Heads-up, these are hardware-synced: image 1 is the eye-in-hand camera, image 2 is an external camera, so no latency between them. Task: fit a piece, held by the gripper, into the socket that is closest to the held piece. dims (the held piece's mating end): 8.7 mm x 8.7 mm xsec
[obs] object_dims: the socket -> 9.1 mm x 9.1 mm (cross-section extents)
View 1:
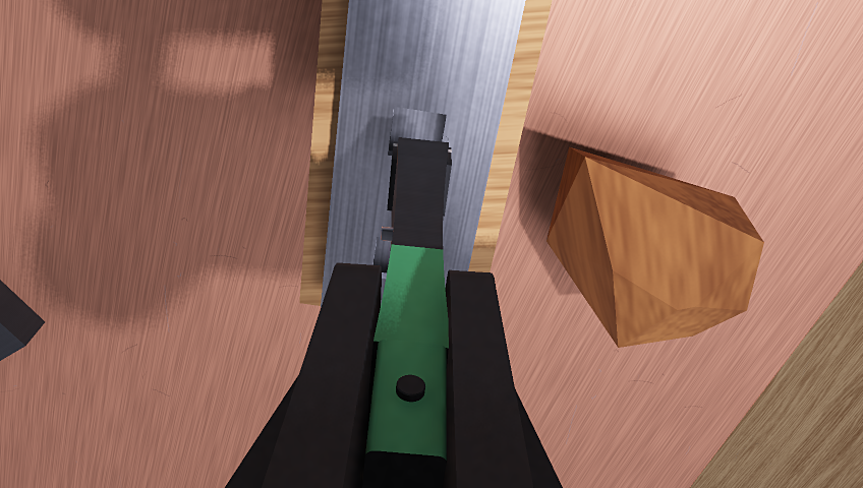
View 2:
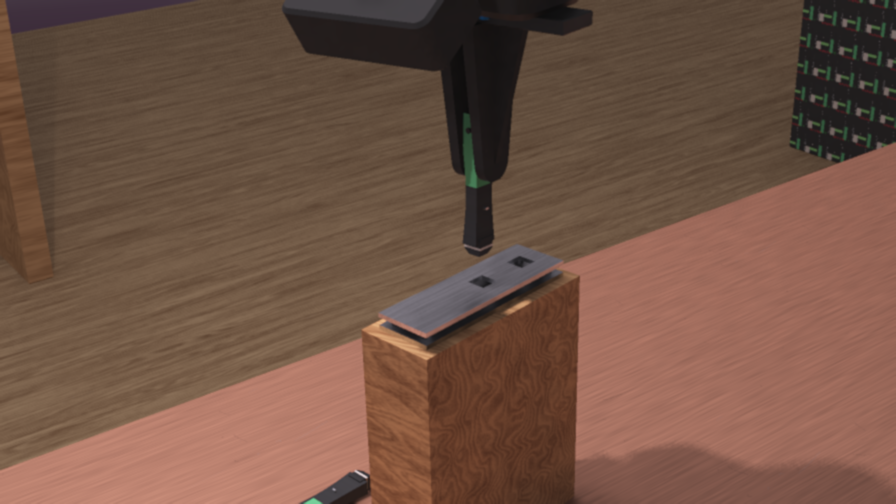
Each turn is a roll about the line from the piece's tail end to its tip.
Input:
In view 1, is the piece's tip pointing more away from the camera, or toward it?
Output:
away
